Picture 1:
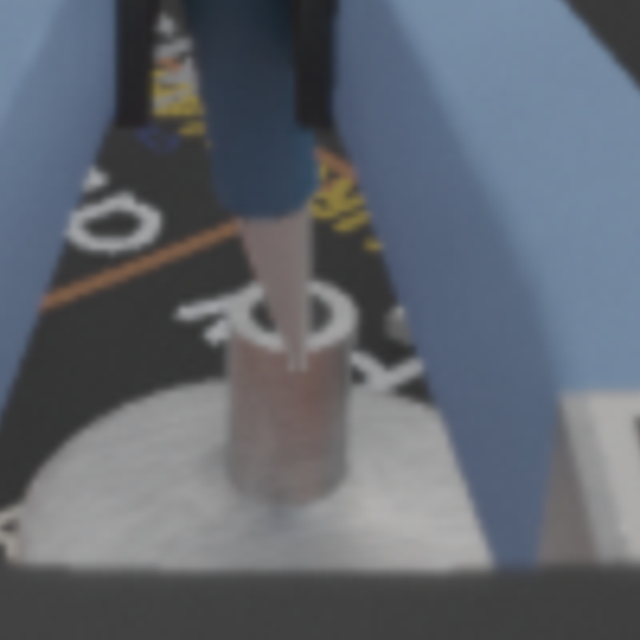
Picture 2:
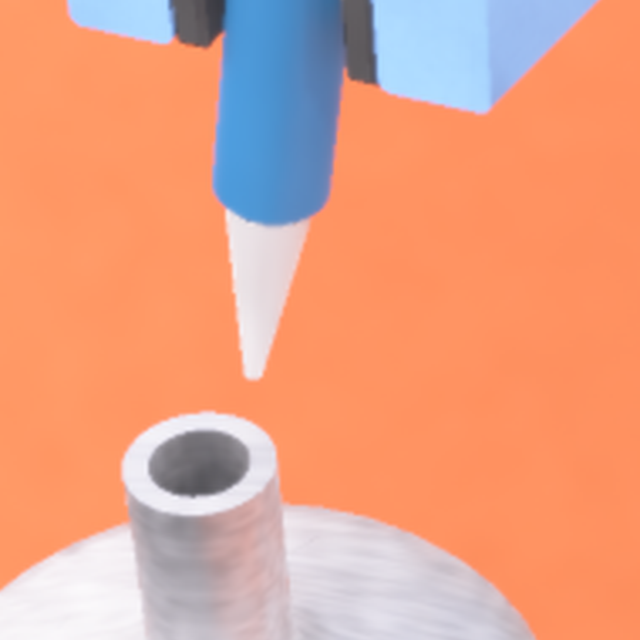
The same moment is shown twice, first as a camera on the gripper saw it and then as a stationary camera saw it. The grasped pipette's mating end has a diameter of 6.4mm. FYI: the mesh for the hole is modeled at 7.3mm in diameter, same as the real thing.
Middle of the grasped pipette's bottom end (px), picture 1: (300, 367)
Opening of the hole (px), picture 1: (292, 313)
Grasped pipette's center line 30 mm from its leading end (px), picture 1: (245, 53)
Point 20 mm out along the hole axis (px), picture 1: (299, 116)
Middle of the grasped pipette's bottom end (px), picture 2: (253, 373)
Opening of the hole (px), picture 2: (199, 463)
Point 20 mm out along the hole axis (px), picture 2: (172, 235)
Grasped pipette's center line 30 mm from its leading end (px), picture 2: (284, 44)
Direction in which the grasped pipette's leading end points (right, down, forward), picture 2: [-0.08, 0.74, 0.67]
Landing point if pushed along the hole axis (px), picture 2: (254, 383)
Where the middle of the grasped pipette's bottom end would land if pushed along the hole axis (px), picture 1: (300, 376)
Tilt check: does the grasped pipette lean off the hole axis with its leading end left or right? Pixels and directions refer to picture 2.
Left
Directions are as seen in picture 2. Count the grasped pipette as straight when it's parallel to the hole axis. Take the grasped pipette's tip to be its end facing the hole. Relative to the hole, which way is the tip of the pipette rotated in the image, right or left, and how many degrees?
Left, 8 degrees
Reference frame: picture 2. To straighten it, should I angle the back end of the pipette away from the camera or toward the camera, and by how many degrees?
Away from the camera, 5 degrees
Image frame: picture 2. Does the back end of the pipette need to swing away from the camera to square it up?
Yes
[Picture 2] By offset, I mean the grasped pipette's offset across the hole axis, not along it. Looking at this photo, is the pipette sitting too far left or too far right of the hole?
It's sitting too far right.
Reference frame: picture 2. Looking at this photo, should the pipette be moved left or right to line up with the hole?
It should be moved left.
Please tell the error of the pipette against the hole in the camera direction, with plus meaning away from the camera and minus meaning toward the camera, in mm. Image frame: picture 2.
+8.1 mm
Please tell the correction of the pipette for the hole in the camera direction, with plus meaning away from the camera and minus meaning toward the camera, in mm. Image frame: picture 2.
-8.1 mm
